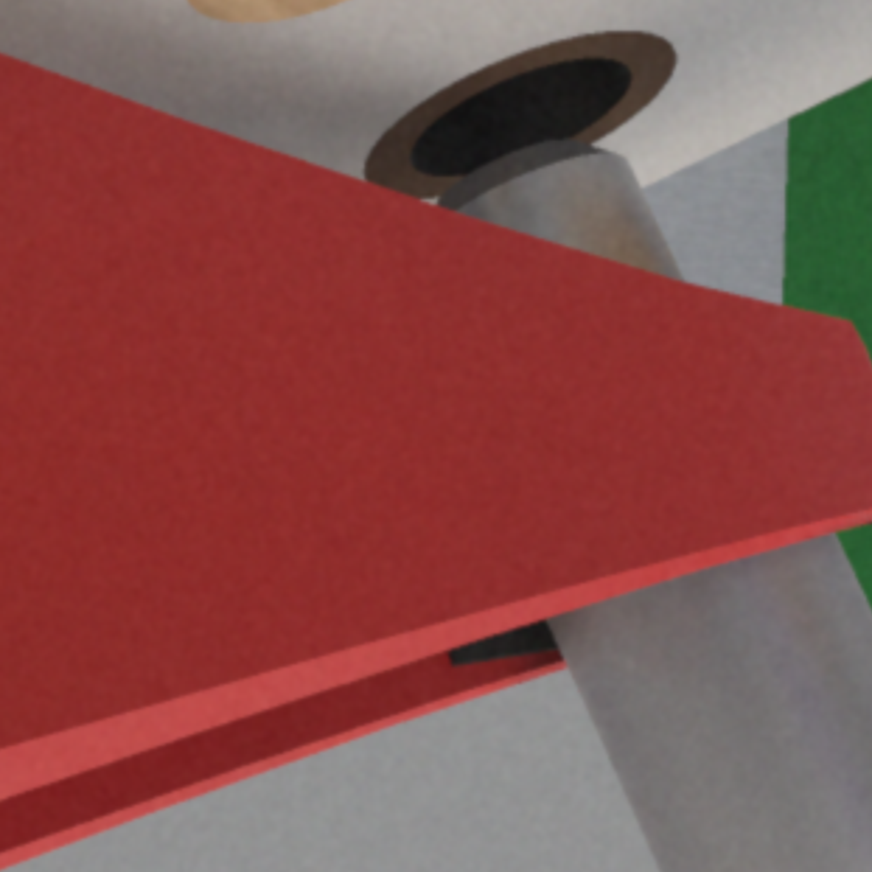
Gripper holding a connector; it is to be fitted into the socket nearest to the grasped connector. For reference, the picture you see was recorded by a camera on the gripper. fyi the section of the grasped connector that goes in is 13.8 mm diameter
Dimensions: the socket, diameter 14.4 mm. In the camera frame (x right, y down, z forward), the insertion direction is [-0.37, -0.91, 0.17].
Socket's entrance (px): (521, 118)
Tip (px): (508, 180)
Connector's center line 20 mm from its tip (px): (649, 486)
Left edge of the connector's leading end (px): (434, 214)
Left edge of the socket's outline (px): (411, 164)
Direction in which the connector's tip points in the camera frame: [-0.41, -0.90, 0.14]
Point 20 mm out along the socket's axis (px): (645, 418)
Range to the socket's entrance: 13.7 cm
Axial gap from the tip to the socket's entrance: 4 mm
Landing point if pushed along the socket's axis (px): (482, 117)
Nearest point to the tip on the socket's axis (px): (547, 180)
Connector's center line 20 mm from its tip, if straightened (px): (635, 490)
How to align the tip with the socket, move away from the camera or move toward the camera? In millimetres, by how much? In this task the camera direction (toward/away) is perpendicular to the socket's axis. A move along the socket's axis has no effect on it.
3 mm away
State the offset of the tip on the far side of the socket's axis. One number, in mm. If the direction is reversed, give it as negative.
-3
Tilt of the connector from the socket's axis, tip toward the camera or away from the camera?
Toward
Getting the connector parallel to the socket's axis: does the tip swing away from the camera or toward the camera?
Away
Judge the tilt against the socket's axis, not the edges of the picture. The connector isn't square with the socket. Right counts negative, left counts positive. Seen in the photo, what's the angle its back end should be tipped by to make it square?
2.3°
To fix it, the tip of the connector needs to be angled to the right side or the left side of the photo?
It needs to be angled to the right side.
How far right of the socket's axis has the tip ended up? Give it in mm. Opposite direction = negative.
-2
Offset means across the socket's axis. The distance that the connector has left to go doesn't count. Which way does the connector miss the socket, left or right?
left
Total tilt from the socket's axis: 3.2°
